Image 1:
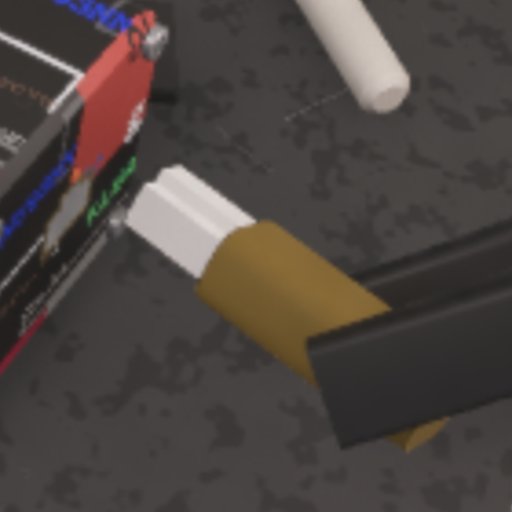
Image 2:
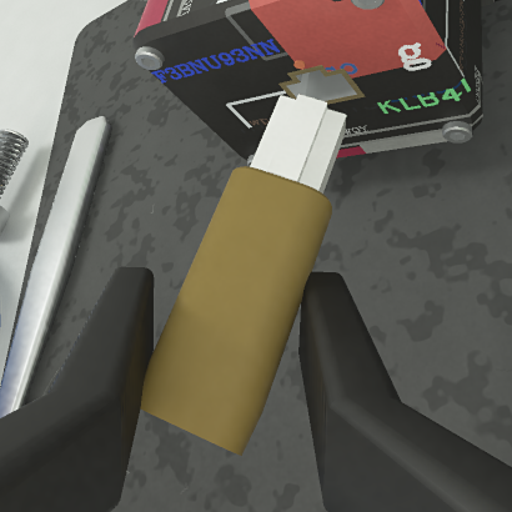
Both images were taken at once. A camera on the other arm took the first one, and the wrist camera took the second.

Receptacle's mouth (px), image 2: (321, 89)
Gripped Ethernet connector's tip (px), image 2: (313, 113)
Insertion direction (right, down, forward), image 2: [0.20, -0.80, 0.57]

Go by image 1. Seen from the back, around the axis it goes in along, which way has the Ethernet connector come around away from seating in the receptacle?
Clockwise

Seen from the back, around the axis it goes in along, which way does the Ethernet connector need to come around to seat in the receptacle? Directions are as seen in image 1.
Counterclockwise

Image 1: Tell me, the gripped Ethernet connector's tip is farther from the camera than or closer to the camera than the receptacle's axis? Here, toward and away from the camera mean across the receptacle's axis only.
Closer

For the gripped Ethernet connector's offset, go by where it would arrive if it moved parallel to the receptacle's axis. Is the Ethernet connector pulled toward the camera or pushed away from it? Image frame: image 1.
pulled
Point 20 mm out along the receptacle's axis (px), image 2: (306, 181)
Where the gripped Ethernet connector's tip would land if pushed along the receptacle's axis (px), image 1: (87, 164)
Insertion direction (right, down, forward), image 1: [-0.84, -0.41, 0.34]
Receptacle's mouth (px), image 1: (67, 213)

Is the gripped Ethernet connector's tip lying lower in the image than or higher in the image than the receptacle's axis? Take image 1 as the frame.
Higher

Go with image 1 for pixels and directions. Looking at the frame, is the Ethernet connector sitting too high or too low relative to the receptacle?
Too high

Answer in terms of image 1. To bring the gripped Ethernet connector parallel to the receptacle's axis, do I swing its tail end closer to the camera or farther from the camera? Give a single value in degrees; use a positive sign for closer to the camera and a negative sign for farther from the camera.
-9

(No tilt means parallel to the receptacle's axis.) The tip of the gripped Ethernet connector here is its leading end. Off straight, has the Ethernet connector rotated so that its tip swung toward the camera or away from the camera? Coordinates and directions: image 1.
Away from the camera
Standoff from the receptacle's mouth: 11 mm
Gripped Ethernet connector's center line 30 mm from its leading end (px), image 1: (314, 318)
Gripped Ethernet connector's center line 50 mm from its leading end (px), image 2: (195, 414)
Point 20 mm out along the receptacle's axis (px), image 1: (186, 275)
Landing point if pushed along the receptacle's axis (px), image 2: (321, 62)

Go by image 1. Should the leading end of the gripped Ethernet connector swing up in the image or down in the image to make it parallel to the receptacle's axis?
Down

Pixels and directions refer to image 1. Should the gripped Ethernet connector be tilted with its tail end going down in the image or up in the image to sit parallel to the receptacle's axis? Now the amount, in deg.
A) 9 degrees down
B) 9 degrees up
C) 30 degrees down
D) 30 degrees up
B
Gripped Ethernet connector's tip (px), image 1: (153, 198)

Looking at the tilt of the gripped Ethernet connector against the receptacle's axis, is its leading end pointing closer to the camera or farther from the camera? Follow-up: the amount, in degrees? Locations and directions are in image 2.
Closer, 7 degrees

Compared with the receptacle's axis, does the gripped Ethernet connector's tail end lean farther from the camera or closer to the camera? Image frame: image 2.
Farther

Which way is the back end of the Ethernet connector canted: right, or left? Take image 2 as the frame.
It's canted left.

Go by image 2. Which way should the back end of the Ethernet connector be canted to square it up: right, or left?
It should be canted right.
